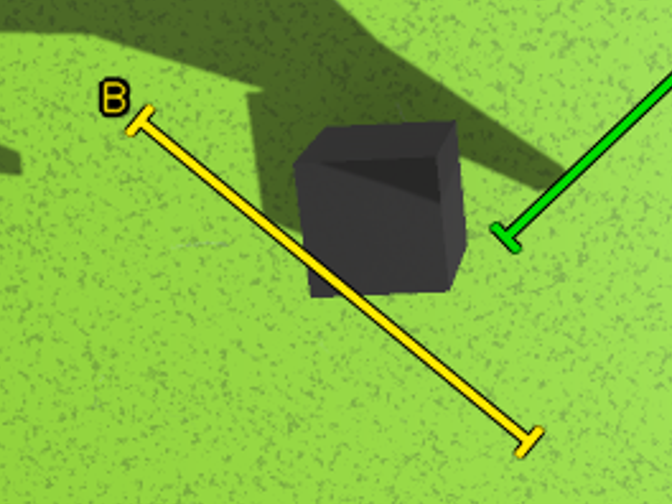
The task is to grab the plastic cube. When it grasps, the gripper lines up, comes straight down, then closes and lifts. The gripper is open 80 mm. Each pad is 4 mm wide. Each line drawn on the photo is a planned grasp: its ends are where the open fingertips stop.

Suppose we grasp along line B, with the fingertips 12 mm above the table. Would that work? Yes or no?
No
